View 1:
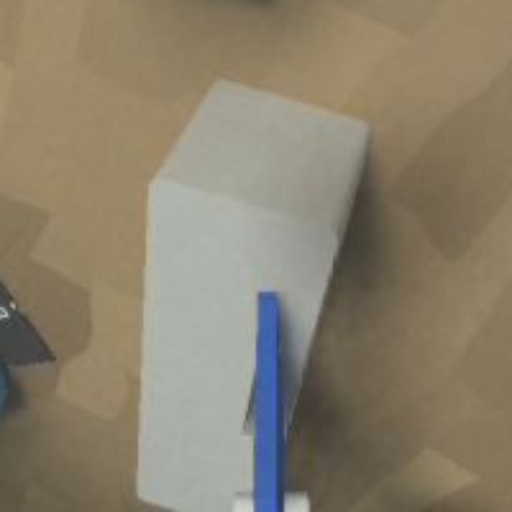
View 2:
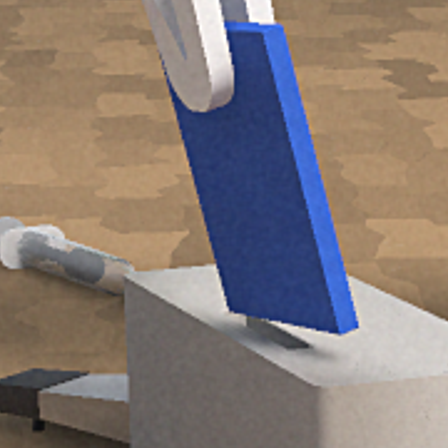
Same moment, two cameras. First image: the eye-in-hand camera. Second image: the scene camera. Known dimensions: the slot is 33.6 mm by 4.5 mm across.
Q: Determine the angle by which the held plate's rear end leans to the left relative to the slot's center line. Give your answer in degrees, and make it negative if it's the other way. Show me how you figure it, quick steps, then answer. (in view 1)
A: Leading end at (271, 355)
30 mm back along its center line: (271, 473)
If it were straight, that would be at (232, 466)
The difference has a component of 38.7 px to the right
At about 5.58 px/mm, that's 38.7 / 5.58 = 6.9 mm
Its rear end leans asin(6.9 / 30) = 13° that way, so its leading end points to the left
So: -13

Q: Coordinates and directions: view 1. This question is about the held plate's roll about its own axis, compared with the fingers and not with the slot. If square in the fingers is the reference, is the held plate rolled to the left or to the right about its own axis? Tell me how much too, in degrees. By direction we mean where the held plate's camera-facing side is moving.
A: left, 3°

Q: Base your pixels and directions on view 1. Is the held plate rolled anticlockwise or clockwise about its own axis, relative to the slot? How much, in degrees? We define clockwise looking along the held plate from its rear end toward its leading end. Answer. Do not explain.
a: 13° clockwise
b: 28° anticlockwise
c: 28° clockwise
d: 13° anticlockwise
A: d

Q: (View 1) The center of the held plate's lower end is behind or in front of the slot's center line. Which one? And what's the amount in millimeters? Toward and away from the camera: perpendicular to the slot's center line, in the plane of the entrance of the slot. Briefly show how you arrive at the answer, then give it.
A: View 1: leading end at (271, 355), slot at (261, 390)
View 2: leading end at (292, 320), slot at (266, 328)
Let g be the gap along the axis, d the offset away from view 1's camera, and s the offset to the right in view 1
s ≈ -0.4 mm
In view 1 it looks -7.2 mm out along the axis: 0.72 g + 0.69 d = -7.2
In view 2 it looks 1.2 mm out along the axis: 0.98 g + 0.2 d - 0.05 s = 1.2
Solving: g = 4.2 mm, d = -14.9 mm
So: in front, 14.9 mm
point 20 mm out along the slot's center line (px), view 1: (238, 456)
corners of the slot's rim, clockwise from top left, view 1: (263, 330), (284, 337), (259, 440), (241, 435)
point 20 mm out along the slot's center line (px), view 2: (262, 203)
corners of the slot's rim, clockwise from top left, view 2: (219, 310), (245, 308), (316, 346), (289, 349)
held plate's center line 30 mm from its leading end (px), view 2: (244, 135)
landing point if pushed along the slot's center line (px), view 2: (293, 346)
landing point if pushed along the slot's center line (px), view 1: (276, 342)

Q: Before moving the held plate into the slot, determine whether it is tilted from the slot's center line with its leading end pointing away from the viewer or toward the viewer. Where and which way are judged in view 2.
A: away

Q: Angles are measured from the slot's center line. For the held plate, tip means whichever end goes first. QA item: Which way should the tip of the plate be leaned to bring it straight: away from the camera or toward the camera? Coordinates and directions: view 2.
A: The tip should be leaned 5° toward the camera.

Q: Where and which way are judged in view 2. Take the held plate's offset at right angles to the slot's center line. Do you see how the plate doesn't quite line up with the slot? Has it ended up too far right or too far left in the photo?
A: It's ended up too far right.

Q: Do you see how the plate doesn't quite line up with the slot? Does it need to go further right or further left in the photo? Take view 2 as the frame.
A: It needs to go further left.
